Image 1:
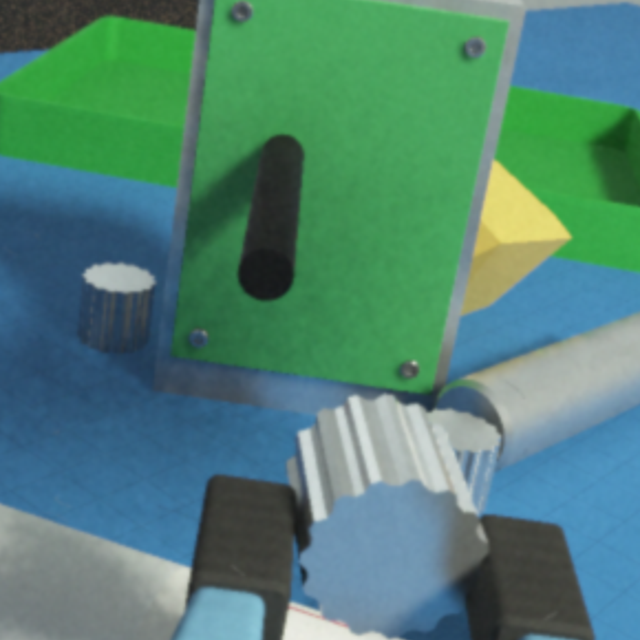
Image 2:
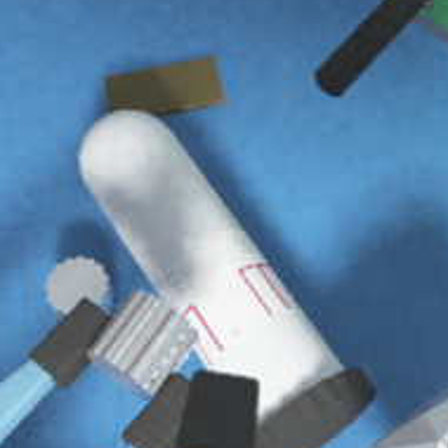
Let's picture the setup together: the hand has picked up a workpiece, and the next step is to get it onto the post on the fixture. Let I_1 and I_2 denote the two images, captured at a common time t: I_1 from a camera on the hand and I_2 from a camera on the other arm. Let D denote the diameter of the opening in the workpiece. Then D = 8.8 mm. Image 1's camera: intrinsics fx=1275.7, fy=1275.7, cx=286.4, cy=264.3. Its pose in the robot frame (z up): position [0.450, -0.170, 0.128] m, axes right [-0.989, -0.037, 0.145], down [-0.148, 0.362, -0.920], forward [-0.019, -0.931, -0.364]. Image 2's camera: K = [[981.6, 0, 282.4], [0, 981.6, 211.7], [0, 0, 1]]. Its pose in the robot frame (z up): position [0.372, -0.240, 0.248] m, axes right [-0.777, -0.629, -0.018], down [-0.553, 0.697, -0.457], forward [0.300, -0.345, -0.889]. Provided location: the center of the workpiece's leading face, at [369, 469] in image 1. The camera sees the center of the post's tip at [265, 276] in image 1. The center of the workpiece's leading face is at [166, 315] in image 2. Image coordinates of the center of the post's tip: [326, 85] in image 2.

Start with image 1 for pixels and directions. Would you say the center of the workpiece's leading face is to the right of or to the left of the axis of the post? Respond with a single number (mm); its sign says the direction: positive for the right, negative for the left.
13.4
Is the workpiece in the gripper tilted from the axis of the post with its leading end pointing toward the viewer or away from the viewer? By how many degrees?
0 deg
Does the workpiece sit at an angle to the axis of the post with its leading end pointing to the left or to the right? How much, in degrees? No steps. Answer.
Left, 7 deg
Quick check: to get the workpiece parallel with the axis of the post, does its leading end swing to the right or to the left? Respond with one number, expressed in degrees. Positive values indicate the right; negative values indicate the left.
7
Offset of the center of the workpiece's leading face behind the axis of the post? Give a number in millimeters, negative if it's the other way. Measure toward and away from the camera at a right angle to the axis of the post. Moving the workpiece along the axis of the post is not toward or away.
-7.8
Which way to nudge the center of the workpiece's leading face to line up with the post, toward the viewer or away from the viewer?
Away
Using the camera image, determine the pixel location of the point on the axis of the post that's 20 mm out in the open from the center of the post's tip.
[257, 332]
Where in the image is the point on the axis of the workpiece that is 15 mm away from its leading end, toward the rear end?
[394, 560]
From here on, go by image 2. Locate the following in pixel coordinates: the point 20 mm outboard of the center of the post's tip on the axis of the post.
[272, 143]
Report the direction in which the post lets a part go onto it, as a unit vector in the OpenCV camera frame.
[0.63, -0.70, 0.35]
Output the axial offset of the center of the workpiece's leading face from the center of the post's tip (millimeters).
67.8 mm
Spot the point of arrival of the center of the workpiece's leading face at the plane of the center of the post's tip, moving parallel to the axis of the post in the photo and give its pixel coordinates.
[371, 90]
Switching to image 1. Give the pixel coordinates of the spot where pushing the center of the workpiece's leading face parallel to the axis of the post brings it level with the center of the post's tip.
[358, 232]
